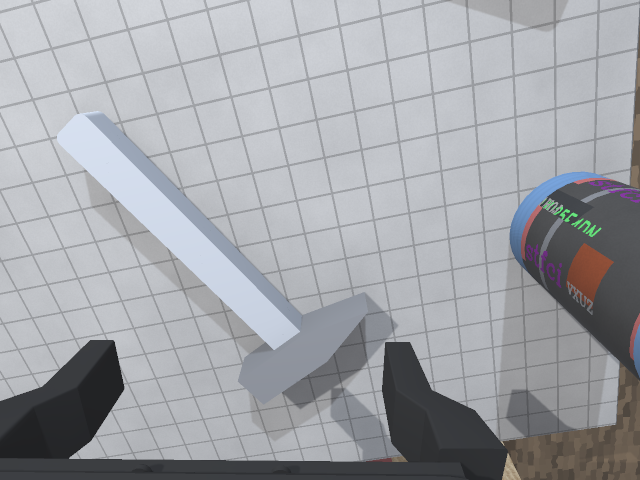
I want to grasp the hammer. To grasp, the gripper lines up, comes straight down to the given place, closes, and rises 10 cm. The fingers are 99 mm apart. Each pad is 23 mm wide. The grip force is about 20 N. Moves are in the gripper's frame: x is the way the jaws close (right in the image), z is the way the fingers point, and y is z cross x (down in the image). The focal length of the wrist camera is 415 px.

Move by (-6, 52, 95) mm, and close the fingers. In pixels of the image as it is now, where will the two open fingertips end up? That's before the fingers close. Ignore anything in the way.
(194, 335) and (350, 336)

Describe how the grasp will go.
It's held firmly, and lifts cleanly.

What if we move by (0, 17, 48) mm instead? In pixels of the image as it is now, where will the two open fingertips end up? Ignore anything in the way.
(169, 332) and (368, 333)

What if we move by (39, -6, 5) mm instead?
(225, 344) and (486, 346)

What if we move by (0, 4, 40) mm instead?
(160, 317) and (371, 319)
